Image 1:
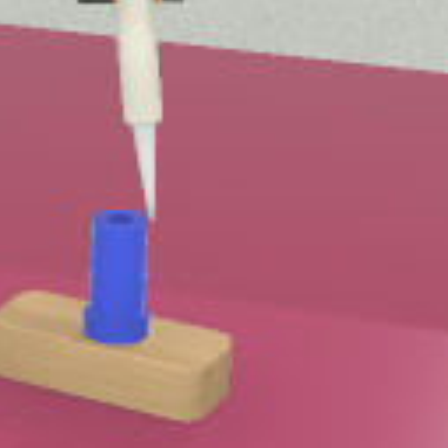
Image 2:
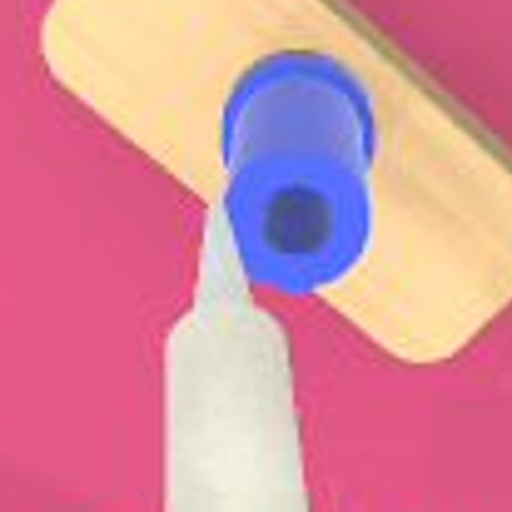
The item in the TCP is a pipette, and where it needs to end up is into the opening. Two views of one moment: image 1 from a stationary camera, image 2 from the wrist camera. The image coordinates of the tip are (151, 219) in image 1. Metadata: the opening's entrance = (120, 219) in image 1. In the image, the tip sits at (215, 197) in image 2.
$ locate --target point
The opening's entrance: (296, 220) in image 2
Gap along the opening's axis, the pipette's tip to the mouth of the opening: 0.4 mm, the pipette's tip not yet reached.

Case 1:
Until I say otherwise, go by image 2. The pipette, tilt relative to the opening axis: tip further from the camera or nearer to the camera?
nearer
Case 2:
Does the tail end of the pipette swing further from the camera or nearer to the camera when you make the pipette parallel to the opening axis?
nearer
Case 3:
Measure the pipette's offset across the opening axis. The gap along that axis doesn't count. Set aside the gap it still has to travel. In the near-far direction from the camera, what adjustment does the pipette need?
Move it farther from the camera.
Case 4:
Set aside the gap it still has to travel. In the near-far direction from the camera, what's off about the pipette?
It's too near the camera.
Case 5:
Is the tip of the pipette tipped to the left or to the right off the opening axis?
left
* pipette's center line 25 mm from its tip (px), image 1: (145, 148)
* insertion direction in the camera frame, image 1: [-0.03, 0.93, 0.36]
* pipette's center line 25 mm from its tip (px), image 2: (223, 302)
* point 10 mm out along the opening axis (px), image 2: (295, 248)
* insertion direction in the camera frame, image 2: [-0.01, -0.46, 0.89]
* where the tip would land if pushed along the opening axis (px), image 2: (215, 195)
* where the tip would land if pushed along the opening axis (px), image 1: (151, 220)
